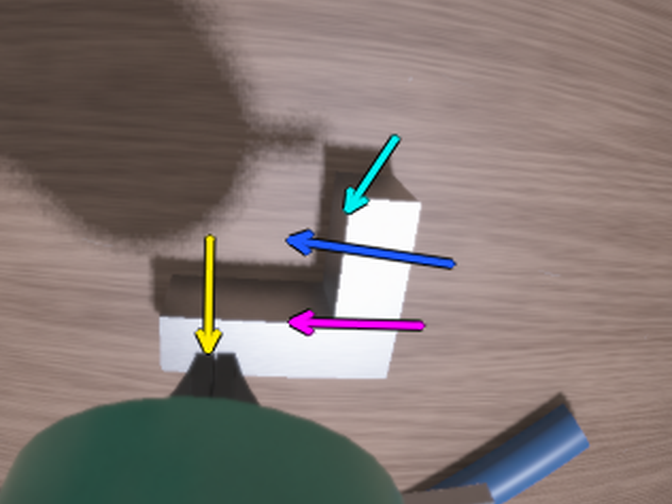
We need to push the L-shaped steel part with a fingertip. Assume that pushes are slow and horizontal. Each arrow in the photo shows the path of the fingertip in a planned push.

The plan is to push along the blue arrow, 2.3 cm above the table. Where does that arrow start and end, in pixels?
From (451, 264) to (291, 240)

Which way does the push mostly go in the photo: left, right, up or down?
left

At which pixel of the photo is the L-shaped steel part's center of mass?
(307, 299)

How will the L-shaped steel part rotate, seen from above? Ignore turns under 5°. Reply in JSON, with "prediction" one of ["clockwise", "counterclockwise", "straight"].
{"prediction": "counterclockwise"}
